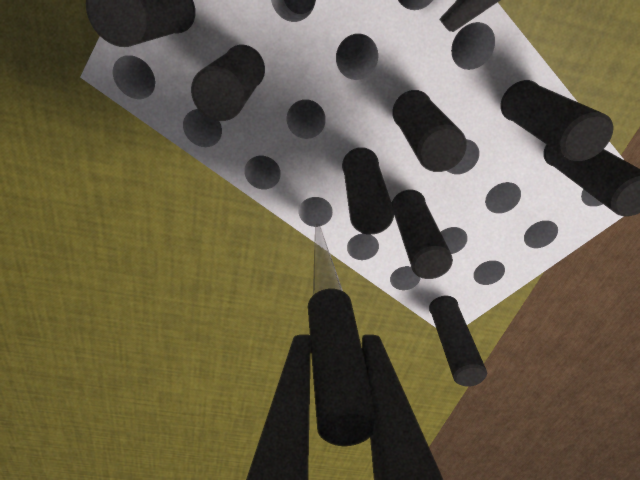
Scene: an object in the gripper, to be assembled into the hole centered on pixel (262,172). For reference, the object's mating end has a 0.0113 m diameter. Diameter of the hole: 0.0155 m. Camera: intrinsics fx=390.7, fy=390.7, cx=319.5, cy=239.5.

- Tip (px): (317, 225)
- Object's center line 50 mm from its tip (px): (328, 298)
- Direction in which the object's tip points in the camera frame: [-0.08, -0.52, 0.85]
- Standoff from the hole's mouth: 5.5 mm
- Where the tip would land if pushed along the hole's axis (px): (317, 219)
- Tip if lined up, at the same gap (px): (260, 178)

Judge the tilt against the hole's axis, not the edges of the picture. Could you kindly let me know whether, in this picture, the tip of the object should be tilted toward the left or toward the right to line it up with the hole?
The tip should be tilted toward the right.

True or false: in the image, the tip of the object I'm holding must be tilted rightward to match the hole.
True

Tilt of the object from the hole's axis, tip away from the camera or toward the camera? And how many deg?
Away, 1.8°

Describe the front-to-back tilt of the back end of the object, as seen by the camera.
Leaning toward the camera

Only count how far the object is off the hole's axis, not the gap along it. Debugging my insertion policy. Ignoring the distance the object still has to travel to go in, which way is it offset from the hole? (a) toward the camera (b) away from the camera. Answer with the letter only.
b
